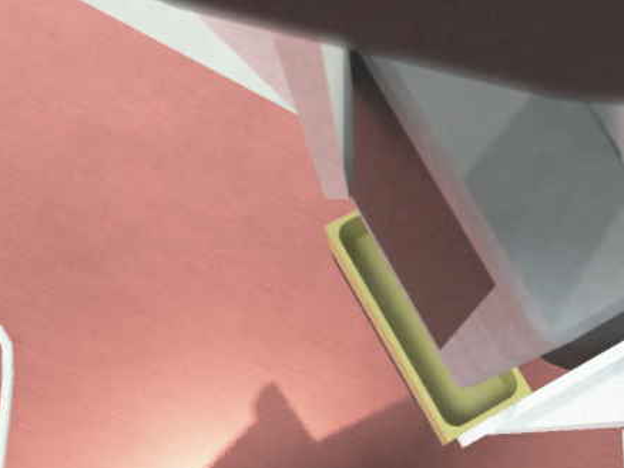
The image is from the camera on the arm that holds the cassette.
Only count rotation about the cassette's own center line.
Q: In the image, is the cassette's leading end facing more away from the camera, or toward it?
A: Away
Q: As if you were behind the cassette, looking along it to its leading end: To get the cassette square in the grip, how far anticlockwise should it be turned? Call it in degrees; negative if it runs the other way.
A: -29
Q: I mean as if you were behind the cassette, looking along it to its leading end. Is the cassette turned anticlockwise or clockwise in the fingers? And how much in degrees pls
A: 29 deg anticlockwise
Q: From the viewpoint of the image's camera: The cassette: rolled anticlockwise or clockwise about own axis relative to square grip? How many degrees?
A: 29 deg anticlockwise
